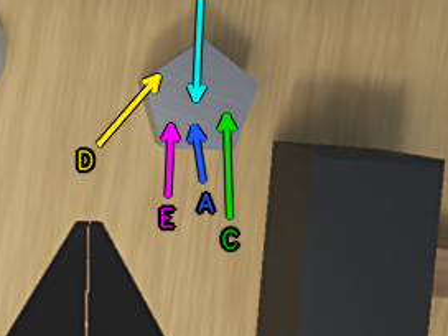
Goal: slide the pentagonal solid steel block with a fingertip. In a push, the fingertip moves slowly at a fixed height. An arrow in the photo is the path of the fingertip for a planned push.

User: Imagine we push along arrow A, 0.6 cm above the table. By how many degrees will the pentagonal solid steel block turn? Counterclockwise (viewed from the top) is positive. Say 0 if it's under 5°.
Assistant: 0
